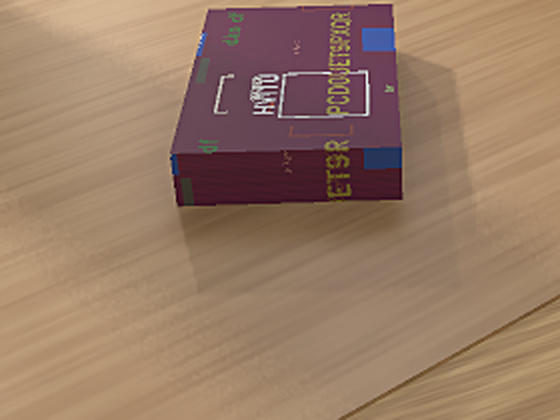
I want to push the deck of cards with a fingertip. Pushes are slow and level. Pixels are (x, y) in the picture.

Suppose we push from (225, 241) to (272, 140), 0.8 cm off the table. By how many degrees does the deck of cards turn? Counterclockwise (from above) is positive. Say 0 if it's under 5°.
0
